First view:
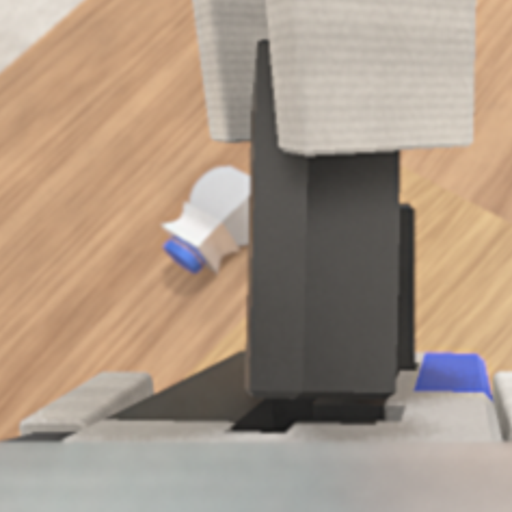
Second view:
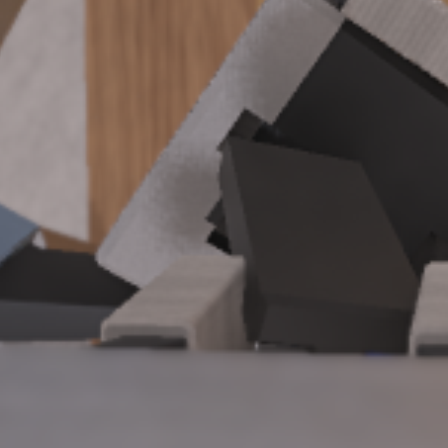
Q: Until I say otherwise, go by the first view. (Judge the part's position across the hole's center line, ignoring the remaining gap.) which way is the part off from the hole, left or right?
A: left

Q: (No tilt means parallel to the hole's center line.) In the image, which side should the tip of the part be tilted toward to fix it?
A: Right

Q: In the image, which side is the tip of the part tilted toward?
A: Left

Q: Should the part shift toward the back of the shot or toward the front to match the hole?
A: Toward the front

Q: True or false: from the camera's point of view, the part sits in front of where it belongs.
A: False

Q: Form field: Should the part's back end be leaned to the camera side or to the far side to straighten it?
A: The back end should be leaned 12° to the camera side.

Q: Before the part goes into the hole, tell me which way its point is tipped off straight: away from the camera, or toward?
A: Toward
